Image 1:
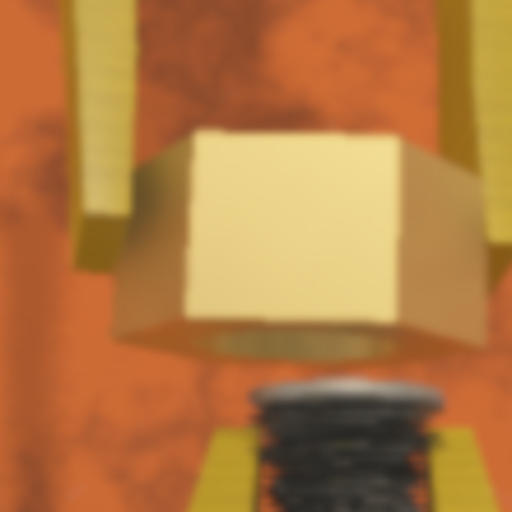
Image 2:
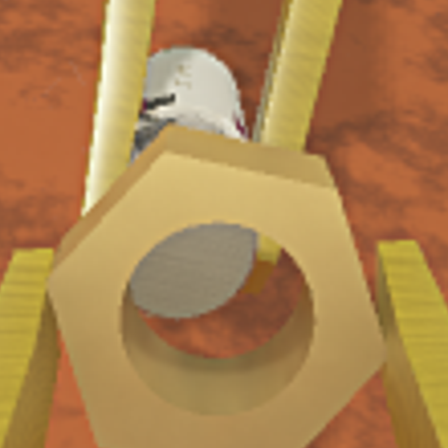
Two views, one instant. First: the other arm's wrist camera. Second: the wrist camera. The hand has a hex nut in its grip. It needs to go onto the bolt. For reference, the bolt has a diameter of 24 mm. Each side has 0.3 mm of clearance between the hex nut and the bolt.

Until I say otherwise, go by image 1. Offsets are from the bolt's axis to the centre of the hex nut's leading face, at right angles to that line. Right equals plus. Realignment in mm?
6 mm

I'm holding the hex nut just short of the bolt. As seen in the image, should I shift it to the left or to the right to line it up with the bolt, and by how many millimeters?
To the right, 6 mm

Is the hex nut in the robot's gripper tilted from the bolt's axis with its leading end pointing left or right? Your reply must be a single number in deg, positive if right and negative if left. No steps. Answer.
-1

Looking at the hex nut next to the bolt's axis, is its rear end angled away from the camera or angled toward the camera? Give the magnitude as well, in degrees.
0 degrees

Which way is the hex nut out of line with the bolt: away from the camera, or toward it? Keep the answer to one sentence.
It is out of line away from the camera.

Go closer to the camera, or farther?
Closer.

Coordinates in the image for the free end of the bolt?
(346, 390)

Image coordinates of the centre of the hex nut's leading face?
(297, 346)

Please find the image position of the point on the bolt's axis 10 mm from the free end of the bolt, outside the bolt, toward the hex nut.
(346, 304)

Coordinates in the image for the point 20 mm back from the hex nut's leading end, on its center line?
(302, 181)

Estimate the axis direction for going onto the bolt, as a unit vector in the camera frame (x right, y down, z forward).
[-0.01, 0.96, -0.30]

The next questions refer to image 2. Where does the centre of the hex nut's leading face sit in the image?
(216, 272)

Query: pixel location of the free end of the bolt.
(179, 243)

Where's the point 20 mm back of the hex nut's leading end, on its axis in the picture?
(217, 318)

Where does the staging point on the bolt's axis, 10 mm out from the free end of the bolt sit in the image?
(178, 263)

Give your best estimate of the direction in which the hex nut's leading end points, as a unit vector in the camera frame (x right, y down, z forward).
[-0.01, -0.03, 1.00]

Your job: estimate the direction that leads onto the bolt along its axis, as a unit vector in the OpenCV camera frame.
[-0.02, -0.03, 1.00]

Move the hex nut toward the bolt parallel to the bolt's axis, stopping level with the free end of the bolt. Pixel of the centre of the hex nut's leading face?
(215, 261)

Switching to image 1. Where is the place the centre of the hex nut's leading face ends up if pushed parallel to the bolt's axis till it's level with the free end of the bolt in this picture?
(296, 392)
